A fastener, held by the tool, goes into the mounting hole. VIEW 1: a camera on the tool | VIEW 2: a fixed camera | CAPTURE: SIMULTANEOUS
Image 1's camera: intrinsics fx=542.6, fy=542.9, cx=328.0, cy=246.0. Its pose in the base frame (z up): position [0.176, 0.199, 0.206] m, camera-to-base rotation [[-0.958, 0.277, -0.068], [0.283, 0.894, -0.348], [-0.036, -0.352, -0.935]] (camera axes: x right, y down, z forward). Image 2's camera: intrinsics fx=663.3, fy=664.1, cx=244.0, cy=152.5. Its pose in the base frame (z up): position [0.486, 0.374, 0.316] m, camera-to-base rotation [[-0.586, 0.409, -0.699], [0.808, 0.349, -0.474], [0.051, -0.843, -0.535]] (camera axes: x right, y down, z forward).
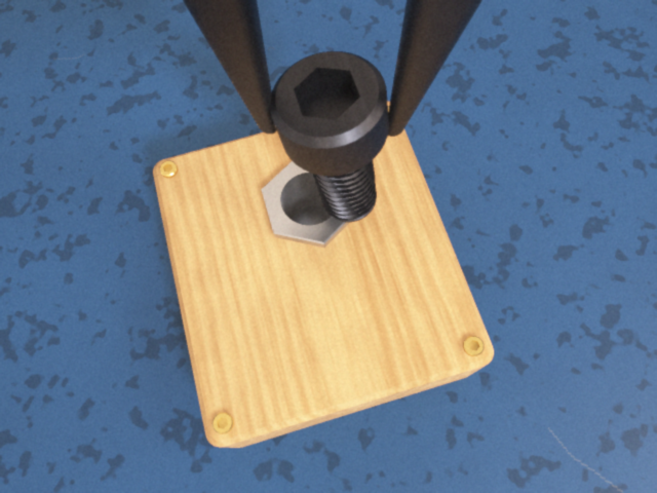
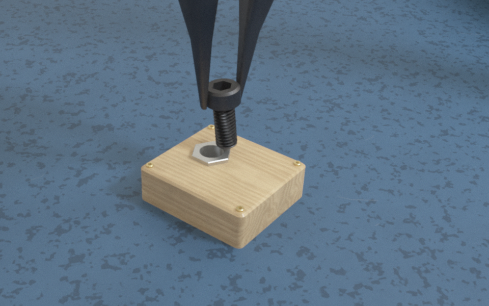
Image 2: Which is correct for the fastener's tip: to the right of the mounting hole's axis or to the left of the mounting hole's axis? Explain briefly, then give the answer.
Bottom at (226, 143), mounting hole at (211, 151)
Gap along the axis ≈ 3.9 mm
Pushed straight in, it lands at (226, 148)
Its miss has a component of 14.9 px to the right
Scale that way ≈ 1.39 px/mm
Offset = 14.9 / 1.39 = 10.7 mm
Final answer: right

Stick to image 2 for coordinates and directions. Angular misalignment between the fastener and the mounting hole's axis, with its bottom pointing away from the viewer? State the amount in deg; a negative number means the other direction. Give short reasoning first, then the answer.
If it were straight, the fastener would be seen about 58° from end-on
It's seen about 57° from end-on
Its back end leans 58 - 57 = 1° toward the viewer, so its bottom points away from the viewer
Final answer: 1

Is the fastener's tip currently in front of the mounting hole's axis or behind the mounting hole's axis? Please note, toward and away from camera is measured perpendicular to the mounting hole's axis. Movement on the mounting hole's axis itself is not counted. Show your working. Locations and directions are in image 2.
Image 2: bottom at (226, 143), mounting hole at (211, 151)
Image 1: bottom at (349, 198), mounting hole at (309, 198)
Let g be the gap along the axis, d the offset away from image 2's camera, and s the offset to the right in image 2
s ≈ 10.7 mm
In image 2 it looks 6.1 mm out along the axis: 0.84 g + 0.53 d - 0.01 s = 6.1
In image 1 it looks 11.3 mm across the axis (right is positive): 0.71 d + 0.7 s = 11.3
Solving: g = 4.0 mm, d = 5.4 mm
Final answer: behind

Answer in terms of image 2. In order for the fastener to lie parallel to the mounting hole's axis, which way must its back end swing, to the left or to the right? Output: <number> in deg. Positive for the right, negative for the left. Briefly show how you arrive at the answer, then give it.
Bottom at (226, 143)
30 mm back along its center line: (223, 107)
If it were straight, that would be at (228, 106)
The difference has a component of 4.4 px to the left
At about 1.44 px/mm, that's 4.4 / 1.44 = 3.1 mm
Its back end leans asin(3.1 / 30) = 6° that way, so its bottom points to the right
Final answer: 6
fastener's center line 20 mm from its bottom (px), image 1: (341, 161)
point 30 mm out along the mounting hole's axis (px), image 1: (301, 144)
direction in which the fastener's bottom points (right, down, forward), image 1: [0.14, 0.38, 0.91]
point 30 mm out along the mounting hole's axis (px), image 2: (212, 114)
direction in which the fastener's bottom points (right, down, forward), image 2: [0.05, 0.82, 0.56]
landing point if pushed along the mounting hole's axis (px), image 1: (349, 204)
